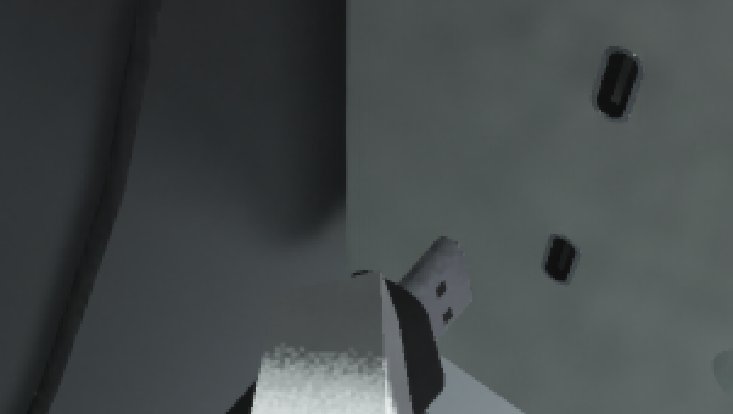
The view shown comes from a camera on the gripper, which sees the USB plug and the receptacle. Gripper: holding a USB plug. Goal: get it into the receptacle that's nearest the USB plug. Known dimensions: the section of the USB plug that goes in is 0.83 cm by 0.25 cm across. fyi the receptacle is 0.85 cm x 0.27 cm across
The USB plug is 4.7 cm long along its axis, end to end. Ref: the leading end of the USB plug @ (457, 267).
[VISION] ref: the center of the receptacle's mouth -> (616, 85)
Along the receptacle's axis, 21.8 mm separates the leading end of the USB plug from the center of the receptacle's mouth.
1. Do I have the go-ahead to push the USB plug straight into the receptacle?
Not yet. Twist the USB plug 15 degrees clockwise, as seen from its rear end. Then push it straight in.

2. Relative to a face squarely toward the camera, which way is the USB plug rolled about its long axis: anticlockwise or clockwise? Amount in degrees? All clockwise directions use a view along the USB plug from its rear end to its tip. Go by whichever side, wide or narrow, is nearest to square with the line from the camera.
30 degrees anticlockwise

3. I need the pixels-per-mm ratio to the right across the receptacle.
11.9

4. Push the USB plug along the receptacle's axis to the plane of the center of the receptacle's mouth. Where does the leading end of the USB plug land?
(617, 85)

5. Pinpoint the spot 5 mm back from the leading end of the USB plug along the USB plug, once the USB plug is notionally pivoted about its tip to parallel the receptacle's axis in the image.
(418, 311)

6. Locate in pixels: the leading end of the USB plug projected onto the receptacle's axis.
(456, 267)
